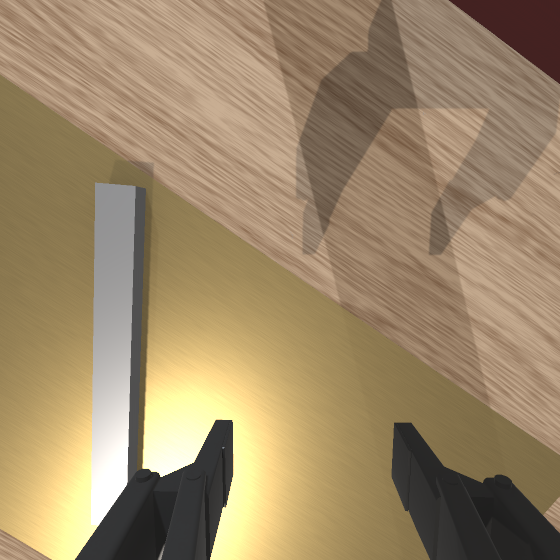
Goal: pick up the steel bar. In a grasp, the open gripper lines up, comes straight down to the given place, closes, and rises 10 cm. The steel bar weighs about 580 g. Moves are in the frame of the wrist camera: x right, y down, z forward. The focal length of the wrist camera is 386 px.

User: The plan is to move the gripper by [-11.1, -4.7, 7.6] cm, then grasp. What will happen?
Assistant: It's held firmly, and lifts cleanly.
